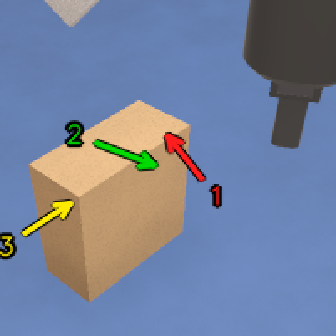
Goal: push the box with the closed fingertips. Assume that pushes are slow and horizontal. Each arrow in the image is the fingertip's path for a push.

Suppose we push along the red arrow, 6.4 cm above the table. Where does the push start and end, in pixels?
From (201, 178) to (167, 136)

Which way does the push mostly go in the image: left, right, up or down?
up

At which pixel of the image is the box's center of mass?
(114, 201)

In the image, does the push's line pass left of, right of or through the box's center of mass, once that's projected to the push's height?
Right of it

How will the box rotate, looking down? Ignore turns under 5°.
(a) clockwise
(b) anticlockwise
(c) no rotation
b
